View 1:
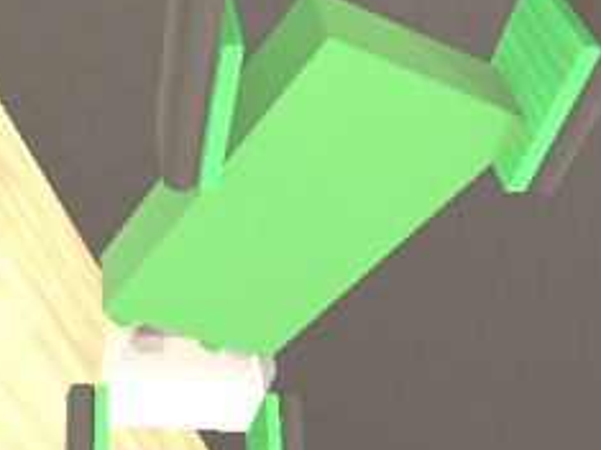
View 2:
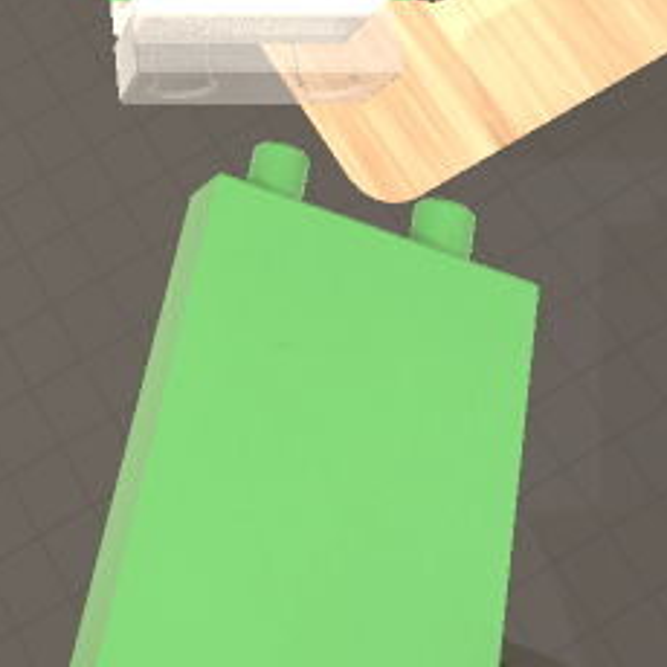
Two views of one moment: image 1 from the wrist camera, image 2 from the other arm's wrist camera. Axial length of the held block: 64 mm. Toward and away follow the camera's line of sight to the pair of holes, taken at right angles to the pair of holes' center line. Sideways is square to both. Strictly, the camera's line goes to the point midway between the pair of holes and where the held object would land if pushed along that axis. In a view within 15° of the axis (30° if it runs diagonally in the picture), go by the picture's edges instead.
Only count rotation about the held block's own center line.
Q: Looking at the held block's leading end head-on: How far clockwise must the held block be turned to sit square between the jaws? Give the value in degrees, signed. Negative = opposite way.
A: 0

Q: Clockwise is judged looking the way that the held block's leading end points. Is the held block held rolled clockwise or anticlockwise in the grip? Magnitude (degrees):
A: 0 deg

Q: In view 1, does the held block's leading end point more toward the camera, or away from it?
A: away
